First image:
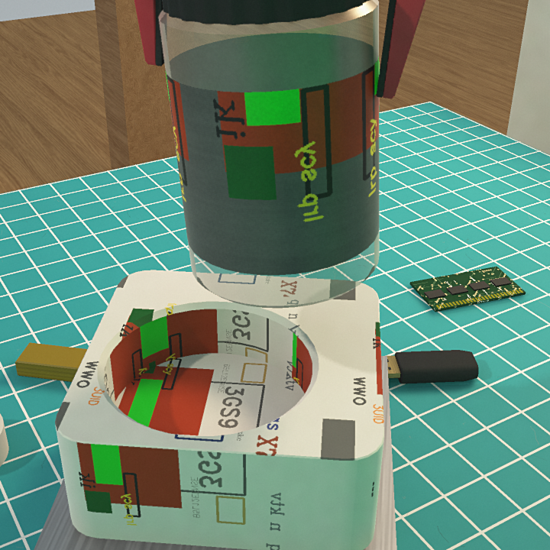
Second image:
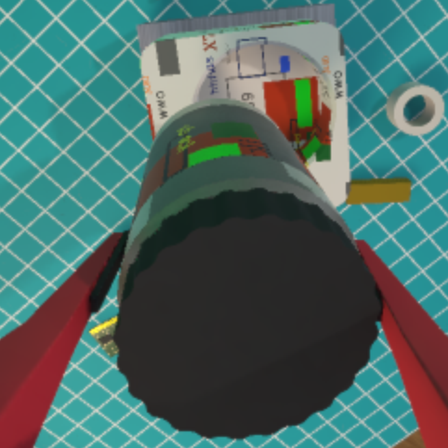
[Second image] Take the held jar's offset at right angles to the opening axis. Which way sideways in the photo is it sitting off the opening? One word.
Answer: left
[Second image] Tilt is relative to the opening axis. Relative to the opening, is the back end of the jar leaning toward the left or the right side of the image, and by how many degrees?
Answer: Toward the right side, 4 degrees
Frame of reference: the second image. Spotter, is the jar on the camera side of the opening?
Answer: No
